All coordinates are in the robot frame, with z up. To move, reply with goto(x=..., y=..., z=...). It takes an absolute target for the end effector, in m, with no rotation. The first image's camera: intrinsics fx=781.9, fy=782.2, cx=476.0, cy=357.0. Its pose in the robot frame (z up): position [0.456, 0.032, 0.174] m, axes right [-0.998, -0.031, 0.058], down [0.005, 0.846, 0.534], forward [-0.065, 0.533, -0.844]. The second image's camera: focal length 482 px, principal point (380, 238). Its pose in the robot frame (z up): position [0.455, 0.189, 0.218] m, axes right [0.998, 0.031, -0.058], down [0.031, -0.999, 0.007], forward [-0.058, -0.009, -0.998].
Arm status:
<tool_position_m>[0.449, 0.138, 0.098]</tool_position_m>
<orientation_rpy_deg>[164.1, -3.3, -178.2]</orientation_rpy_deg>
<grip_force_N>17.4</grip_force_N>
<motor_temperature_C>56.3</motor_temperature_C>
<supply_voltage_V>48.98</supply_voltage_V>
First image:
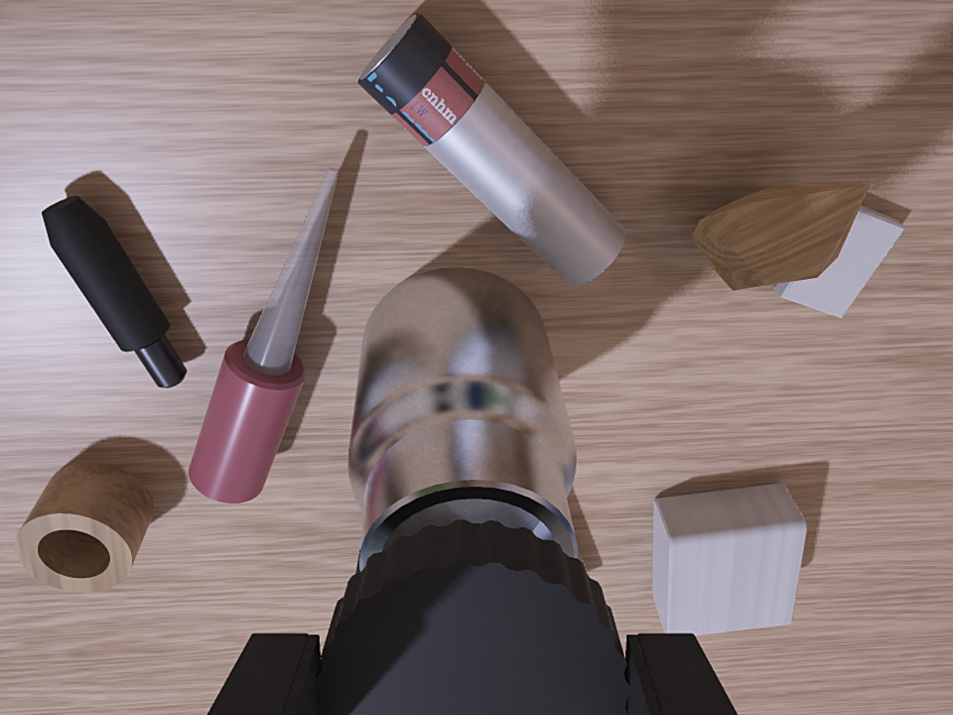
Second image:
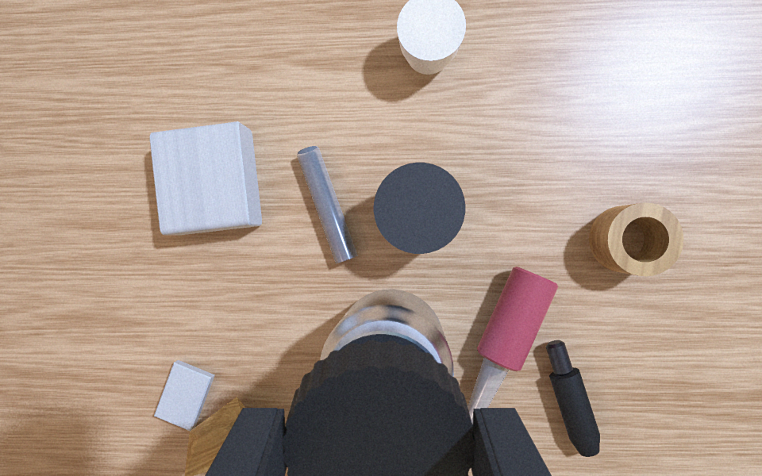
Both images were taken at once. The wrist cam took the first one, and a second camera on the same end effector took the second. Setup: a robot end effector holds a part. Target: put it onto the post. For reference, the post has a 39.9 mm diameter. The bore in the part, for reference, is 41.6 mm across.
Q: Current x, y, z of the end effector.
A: [0.449, 0.138, 0.098]

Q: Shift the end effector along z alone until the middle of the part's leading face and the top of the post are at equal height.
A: goto(x=0.449, y=0.138, z=0.080)
